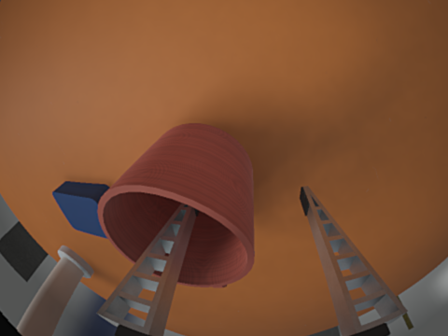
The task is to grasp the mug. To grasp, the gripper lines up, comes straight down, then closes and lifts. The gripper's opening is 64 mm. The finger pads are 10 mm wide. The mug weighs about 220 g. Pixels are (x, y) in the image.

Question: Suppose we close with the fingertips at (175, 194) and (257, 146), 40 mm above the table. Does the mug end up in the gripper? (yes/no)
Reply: yes
